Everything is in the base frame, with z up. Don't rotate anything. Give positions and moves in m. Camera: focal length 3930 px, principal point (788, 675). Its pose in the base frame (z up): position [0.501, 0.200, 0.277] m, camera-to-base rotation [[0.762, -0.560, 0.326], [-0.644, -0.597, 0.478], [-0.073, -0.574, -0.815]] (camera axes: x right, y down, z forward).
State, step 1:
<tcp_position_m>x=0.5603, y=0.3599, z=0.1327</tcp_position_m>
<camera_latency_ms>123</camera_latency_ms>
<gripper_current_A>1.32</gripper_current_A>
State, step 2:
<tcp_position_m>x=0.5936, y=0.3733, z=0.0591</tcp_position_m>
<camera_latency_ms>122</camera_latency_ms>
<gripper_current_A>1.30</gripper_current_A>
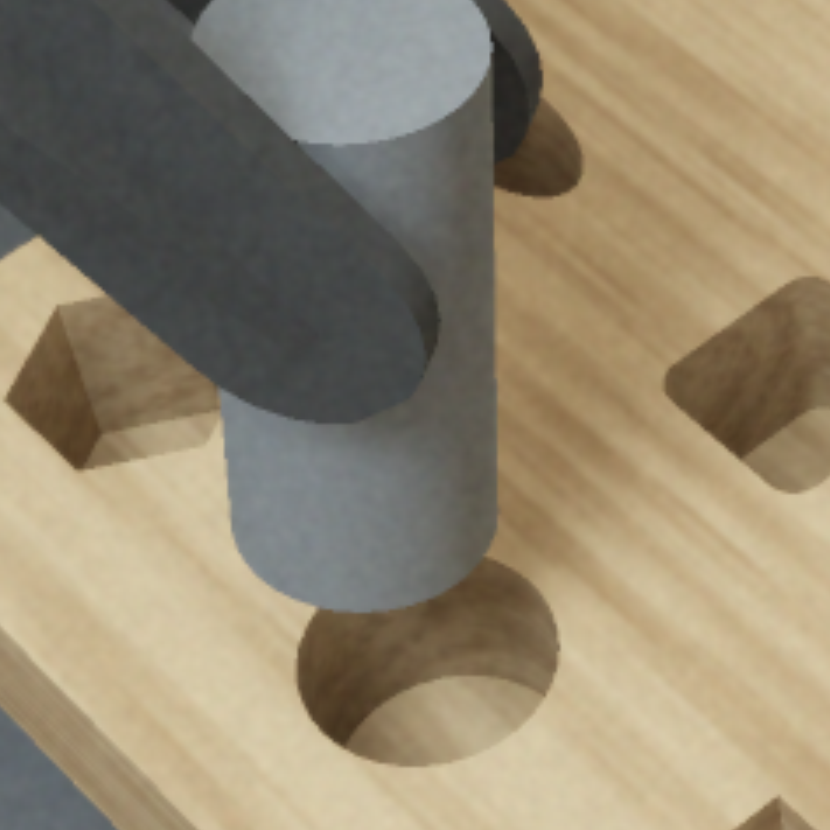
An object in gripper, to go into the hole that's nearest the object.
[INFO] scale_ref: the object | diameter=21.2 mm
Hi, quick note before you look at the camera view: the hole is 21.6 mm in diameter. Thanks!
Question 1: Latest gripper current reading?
1.30 A
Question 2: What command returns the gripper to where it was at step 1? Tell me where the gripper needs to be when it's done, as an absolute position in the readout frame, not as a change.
x=0.5603, y=0.3599, z=0.1327
